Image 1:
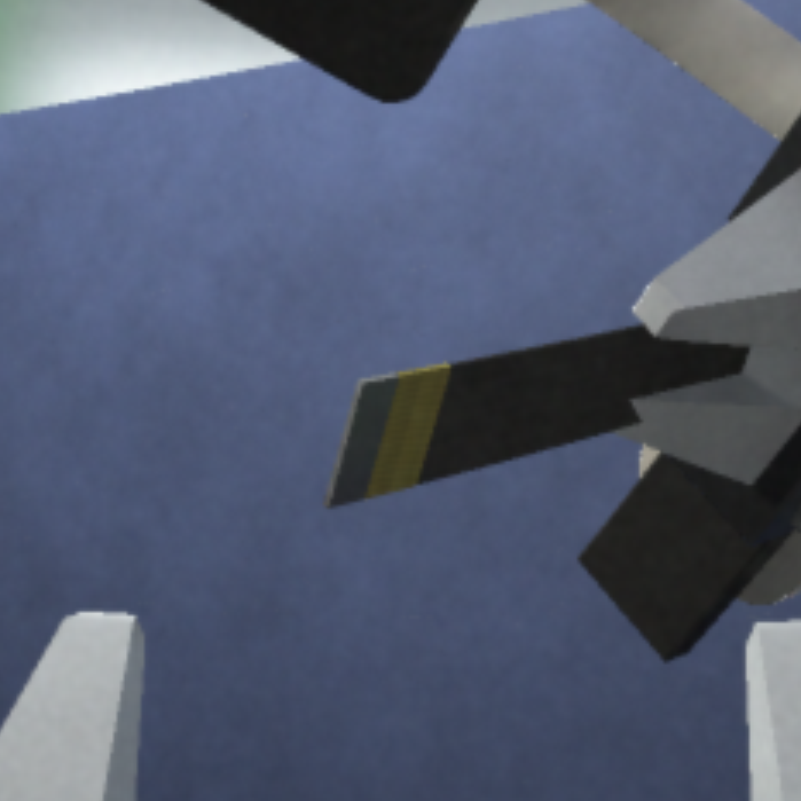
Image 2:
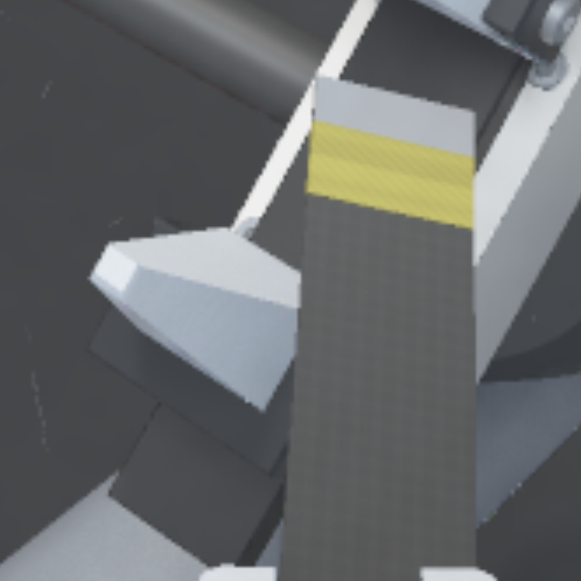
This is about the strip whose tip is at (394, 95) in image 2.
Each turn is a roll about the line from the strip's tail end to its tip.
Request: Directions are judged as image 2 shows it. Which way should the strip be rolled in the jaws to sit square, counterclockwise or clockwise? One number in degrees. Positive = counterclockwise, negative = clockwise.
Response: 17.7
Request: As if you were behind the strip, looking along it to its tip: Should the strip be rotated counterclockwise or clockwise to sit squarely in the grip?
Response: Counterclockwise
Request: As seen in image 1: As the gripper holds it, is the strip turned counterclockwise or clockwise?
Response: Counterclockwise
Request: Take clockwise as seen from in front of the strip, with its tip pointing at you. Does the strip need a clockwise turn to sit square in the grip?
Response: Yes
